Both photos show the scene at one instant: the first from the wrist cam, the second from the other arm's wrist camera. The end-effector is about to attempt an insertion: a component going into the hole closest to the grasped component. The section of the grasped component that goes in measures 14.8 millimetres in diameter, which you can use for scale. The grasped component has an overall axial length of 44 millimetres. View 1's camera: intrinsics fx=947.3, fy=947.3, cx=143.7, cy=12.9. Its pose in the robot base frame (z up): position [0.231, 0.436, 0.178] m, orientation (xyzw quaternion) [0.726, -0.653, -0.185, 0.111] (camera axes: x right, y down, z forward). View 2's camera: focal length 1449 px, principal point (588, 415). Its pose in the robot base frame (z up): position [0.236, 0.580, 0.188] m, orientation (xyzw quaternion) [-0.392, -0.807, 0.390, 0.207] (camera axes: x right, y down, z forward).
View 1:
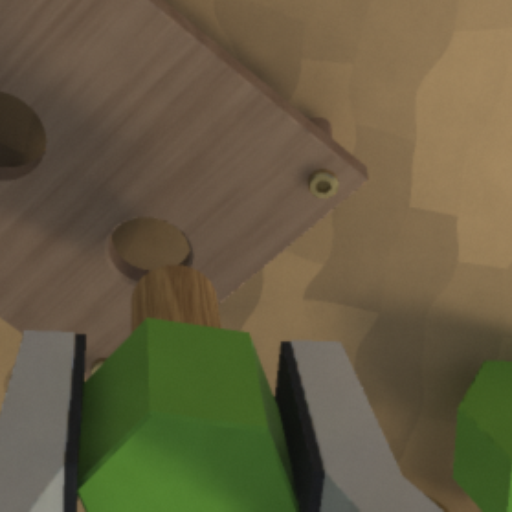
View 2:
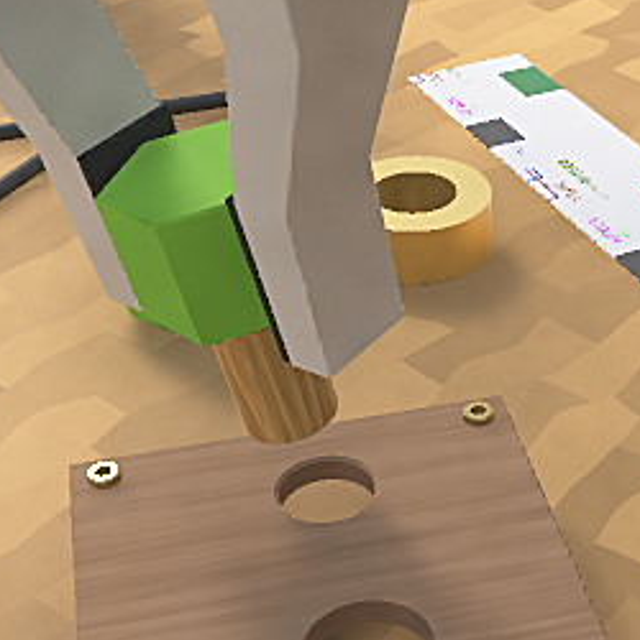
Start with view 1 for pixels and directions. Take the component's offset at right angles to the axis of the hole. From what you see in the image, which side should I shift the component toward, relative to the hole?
The left
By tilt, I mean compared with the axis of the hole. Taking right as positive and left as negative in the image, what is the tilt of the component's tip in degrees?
-6.9°
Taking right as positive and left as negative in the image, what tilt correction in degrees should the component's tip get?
6.9°
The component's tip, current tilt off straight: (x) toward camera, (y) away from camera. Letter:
y
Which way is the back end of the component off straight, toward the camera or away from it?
Toward the camera, by 8.1°.
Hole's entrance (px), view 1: (148, 253)
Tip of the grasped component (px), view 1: (174, 302)
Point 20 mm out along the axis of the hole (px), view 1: (134, 329)
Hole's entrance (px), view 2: (326, 488)
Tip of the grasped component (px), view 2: (292, 413)
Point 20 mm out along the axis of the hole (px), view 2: (315, 387)
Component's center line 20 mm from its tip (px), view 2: (253, 309)
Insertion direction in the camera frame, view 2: [-0.03, 0.79, 0.61]
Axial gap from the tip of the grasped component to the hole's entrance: 0.012 m
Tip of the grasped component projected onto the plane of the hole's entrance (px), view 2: (299, 474)
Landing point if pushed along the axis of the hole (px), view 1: (180, 256)
